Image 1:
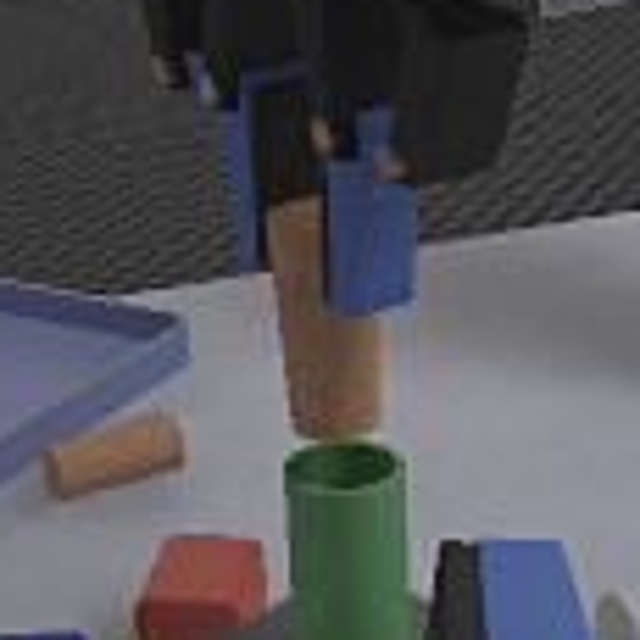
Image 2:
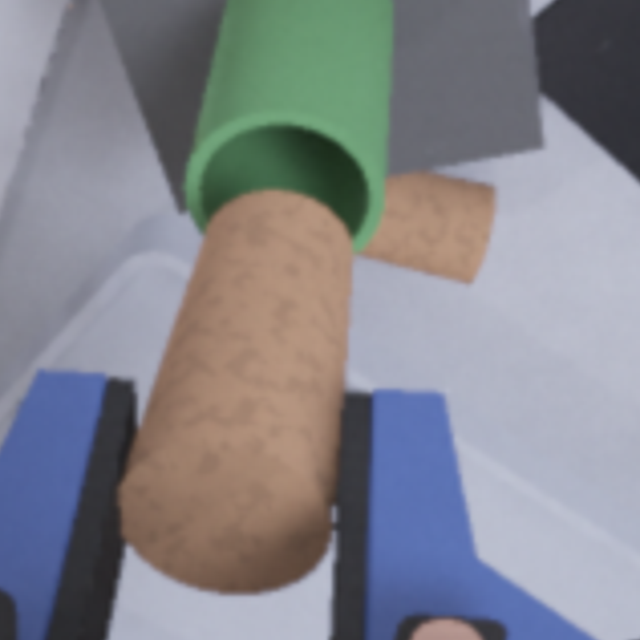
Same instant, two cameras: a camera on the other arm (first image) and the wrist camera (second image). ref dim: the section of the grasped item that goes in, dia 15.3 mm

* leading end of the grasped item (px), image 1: (336, 423)
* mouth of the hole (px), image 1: (344, 465)
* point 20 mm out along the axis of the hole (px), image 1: (338, 346)
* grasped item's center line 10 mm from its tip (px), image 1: (332, 362)
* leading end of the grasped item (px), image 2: (278, 253)
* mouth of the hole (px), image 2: (284, 197)
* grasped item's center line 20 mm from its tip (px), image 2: (248, 400)
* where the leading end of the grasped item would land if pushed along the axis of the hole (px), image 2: (284, 206)
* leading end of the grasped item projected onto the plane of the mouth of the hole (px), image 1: (338, 467)

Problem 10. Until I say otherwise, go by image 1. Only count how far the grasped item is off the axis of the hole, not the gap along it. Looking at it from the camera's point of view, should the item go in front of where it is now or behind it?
behind
